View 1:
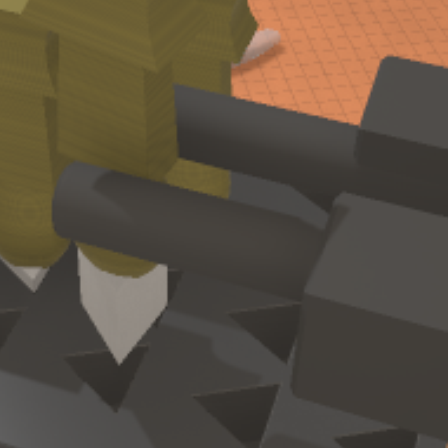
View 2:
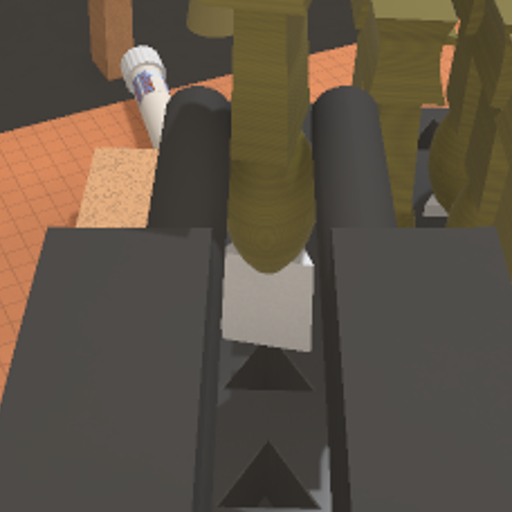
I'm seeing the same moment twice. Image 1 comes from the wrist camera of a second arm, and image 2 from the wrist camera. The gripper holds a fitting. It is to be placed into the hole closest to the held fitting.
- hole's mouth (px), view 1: [109, 370]
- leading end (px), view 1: [122, 325]
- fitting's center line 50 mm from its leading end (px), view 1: [117, 143]
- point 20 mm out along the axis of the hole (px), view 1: [108, 307]
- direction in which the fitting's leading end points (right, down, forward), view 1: [-0.02, 0.76, 0.65]
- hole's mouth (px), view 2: [268, 369]
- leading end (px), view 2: [271, 328]
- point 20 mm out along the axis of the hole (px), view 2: [272, 302]
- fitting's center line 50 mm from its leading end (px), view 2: [271, 116]
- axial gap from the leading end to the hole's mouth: 15.7 mm
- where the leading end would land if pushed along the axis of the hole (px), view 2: [268, 380]
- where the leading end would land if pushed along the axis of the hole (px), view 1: [122, 374]

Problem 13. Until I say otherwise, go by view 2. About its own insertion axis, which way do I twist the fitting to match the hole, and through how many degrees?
Counterclockwise, through 12 degrees.

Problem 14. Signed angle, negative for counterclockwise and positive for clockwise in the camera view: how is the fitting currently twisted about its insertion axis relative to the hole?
12°

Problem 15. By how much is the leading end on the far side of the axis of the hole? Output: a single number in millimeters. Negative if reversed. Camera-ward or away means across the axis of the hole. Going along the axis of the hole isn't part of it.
-3.1

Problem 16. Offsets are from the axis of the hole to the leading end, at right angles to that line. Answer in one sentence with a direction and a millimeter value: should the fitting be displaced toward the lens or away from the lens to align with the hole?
It should be displaced 3.1 mm away from the lens.

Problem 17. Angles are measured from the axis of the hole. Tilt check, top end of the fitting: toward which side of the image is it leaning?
Left

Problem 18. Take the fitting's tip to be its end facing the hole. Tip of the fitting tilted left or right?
Right
